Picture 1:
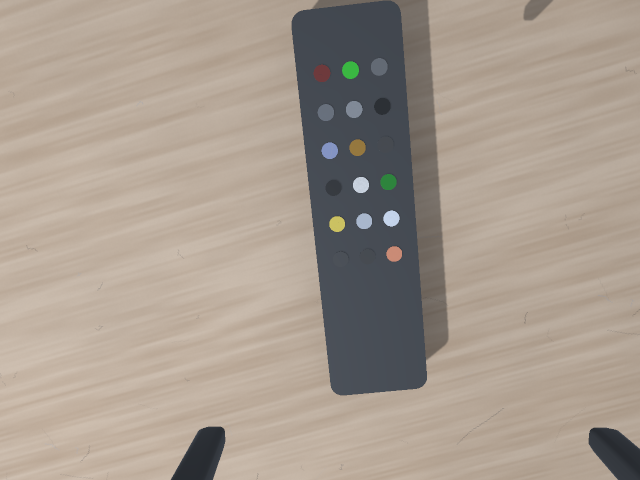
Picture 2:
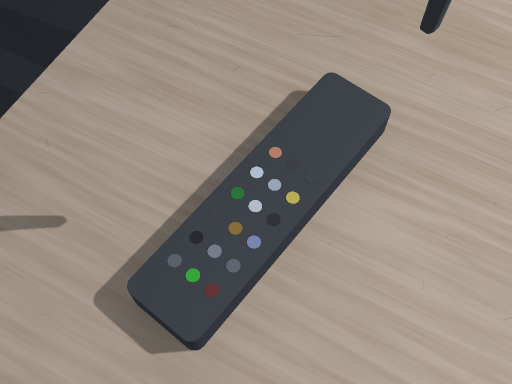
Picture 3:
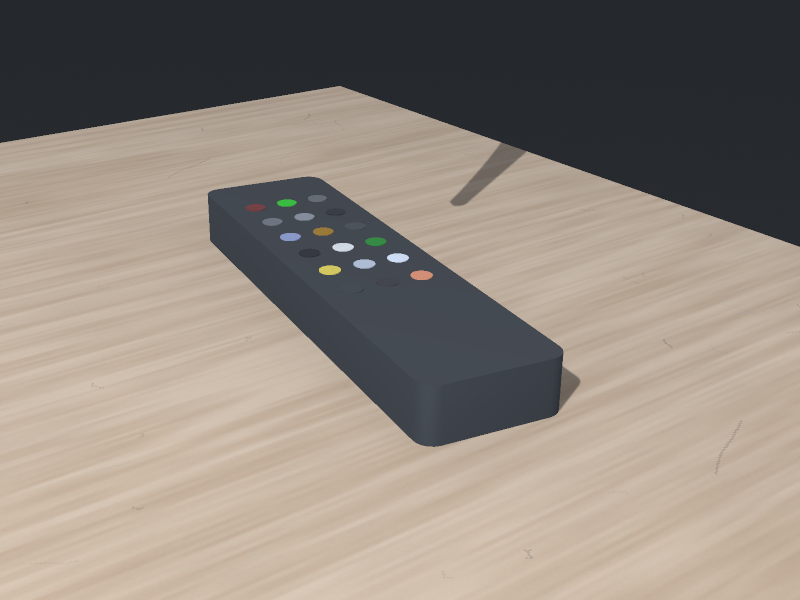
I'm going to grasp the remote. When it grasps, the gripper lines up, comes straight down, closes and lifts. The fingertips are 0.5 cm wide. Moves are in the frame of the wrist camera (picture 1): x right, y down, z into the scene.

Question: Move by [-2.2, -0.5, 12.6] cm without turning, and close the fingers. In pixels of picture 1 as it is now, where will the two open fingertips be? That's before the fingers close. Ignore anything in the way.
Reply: [232, 314] and [388, 314]

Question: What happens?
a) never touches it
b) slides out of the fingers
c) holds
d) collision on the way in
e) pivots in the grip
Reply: d

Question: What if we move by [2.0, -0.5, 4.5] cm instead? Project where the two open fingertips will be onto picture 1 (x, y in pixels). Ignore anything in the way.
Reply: [324, 356] and [571, 356]
